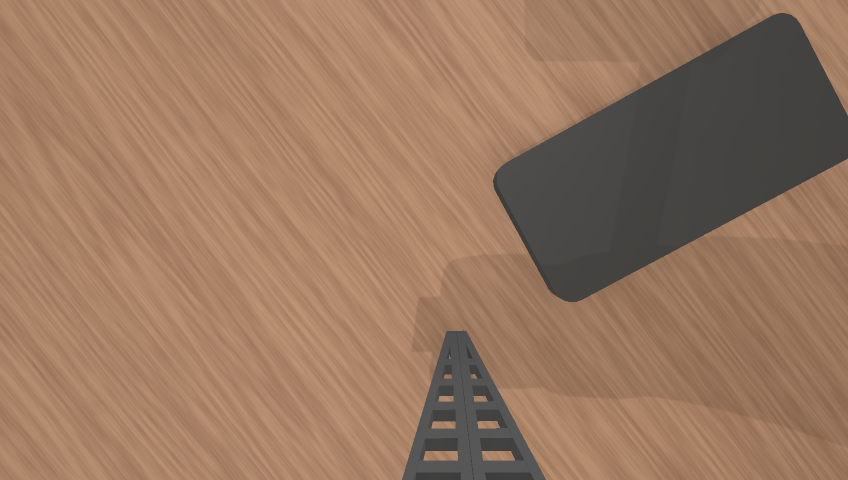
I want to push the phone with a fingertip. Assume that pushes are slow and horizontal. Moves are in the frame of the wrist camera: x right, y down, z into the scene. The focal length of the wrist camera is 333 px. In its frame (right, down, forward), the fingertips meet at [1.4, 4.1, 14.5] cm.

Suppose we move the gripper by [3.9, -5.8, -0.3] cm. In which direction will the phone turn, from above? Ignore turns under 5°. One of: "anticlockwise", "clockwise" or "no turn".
clockwise
